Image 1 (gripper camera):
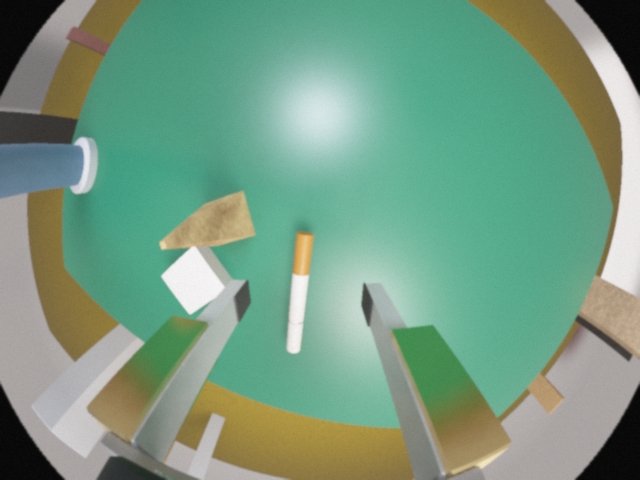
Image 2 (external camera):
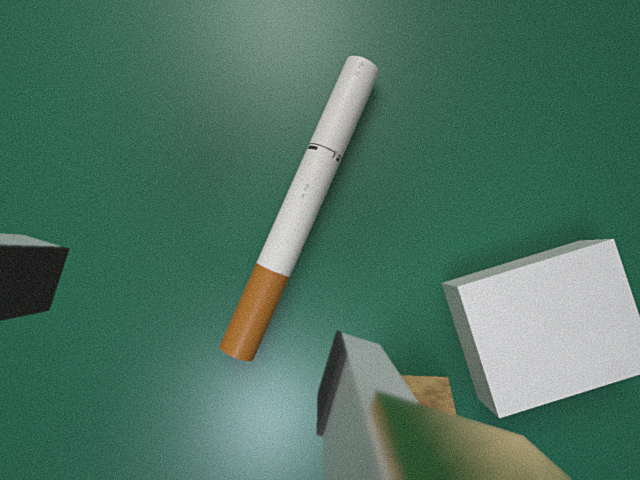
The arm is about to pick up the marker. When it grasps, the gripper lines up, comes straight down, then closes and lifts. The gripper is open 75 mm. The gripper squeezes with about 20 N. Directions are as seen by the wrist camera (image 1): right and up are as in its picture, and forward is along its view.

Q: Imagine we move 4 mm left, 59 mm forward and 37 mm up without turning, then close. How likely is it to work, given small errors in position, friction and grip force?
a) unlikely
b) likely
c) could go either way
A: a
